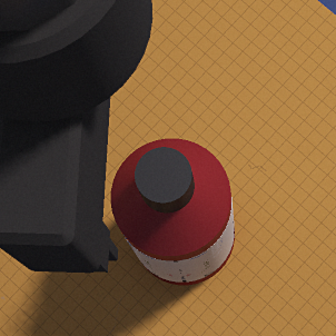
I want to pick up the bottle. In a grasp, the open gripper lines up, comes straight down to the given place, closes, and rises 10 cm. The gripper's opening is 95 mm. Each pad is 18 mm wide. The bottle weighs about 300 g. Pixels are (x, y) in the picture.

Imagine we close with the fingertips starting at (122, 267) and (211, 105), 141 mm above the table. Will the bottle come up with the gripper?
Yes.
